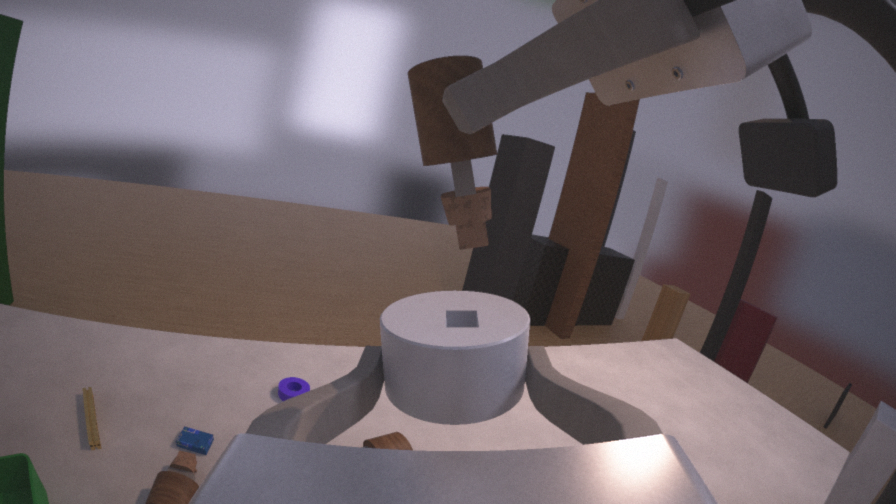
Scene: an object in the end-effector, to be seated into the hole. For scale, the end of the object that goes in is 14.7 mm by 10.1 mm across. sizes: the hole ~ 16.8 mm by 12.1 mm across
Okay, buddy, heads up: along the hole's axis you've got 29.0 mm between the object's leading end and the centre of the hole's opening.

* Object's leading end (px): (473, 242)
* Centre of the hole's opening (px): (461, 318)
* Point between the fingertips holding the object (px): (443, 121)
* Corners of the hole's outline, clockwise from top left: (446, 310), (476, 310), (479, 327), (445, 327)
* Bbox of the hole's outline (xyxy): [445, 310, 479, 327]
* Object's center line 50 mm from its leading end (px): (450, 102)
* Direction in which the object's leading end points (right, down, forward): [0.16, 0.96, 0.25]
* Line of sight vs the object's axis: 76°
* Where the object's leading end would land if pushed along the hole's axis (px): (472, 318)
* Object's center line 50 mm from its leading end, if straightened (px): (473, 101)

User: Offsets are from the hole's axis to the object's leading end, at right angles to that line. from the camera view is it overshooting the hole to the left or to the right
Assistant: to the right

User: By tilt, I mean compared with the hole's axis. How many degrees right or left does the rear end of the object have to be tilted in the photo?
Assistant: 9° right.

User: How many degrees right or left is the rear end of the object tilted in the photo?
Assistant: 9° left.

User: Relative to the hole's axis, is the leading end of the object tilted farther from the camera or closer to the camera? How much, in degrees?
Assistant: Farther, 2°

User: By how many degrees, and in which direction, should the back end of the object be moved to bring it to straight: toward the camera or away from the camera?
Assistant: 2°, away from the camera

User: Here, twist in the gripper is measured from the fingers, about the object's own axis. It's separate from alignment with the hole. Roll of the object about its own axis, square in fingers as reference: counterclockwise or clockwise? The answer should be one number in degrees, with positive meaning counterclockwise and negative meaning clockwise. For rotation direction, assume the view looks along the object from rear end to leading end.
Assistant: -8

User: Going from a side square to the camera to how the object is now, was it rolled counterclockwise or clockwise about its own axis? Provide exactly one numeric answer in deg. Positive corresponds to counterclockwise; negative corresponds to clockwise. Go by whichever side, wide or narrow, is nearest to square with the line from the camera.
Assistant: 0
